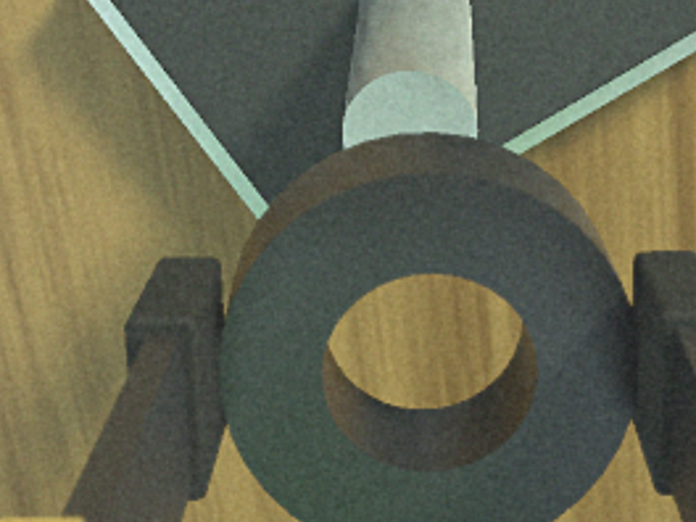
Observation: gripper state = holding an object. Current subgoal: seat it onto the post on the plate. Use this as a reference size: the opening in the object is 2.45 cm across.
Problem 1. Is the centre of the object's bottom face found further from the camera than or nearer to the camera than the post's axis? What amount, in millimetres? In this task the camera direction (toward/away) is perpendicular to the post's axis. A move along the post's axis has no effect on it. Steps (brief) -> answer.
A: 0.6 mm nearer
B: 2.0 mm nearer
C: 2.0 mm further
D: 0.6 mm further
Leading end at (423, 319), post at (409, 134)
Gap along the axis ≈ 63.0 mm
Pushed straight on, it lands at (426, 123)
Its miss has a component of 11.7 px nearer to the camera
Scale that way ≈ 5.81 px/mm
Offset = 11.7 / 5.81 = 2.0 mm
Answer: B
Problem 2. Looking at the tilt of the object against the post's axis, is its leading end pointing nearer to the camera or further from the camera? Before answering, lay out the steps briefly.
If it were straight, the object would be seen about 30° from end-on
It's seen about 22° from end-on
Its rear end leans 30 - 22 = 8° nearer to the camera, so its leading end points further from the camera
Answer: Further
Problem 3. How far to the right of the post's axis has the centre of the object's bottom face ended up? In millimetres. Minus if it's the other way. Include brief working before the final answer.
Leading end at (423, 319), post at (409, 134)
Gap along the axis ≈ 63.0 mm
Pushed straight on, it lands at (426, 123)
Its miss has a component of 16.6 px to the right
Scale that way ≈ 6.28 px/mm
Offset = 16.6 / 6.28 = 2.6 mm
Answer: 2.6
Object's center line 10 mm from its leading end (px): (427, 350)
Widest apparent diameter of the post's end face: 135 px
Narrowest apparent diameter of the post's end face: 124 px
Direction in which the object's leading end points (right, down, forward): [-0.03, -0.34, 0.94]
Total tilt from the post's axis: 8°
